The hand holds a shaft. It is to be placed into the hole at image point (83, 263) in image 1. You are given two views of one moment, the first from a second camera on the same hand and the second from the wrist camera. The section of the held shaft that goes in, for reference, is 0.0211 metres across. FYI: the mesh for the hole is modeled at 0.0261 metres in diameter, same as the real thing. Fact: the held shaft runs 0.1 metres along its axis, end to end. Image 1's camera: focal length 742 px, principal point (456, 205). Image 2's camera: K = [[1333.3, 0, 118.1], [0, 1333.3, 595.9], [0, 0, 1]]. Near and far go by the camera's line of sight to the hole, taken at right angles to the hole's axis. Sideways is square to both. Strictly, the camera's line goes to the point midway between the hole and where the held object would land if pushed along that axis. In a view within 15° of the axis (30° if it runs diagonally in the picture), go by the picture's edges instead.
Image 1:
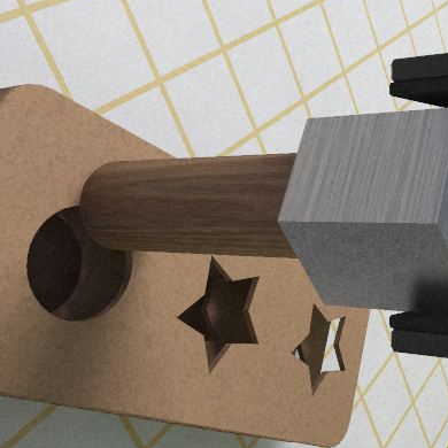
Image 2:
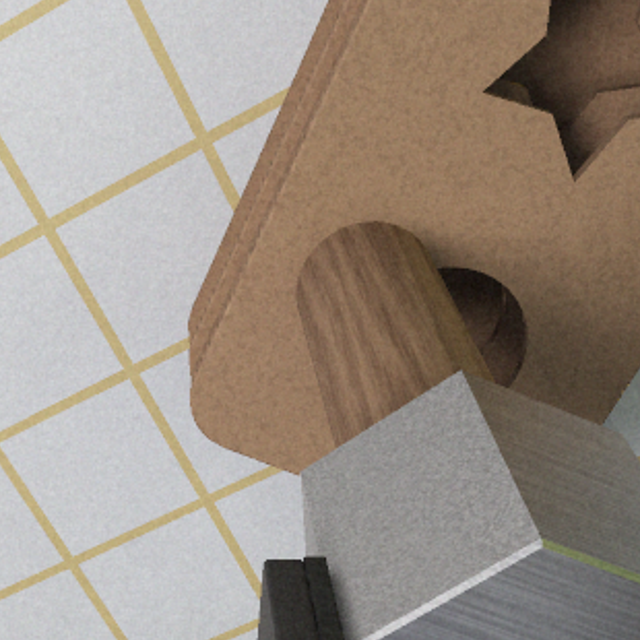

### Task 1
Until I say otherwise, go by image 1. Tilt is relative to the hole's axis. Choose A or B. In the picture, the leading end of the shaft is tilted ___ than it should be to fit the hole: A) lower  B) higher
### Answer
B
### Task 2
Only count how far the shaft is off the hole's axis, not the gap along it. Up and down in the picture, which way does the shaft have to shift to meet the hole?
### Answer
Down
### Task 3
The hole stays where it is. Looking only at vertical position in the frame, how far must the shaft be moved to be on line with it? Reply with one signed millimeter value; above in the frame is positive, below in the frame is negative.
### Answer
-13.1 mm
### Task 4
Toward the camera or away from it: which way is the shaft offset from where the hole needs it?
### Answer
Away
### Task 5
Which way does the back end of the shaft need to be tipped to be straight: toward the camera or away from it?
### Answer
The back end needs to be tipped away from the camera.
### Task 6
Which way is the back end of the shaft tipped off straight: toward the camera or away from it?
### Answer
The back end is tipped toward the camera.
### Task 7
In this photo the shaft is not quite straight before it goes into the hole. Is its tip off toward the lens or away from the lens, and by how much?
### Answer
Away from the lens, 2°
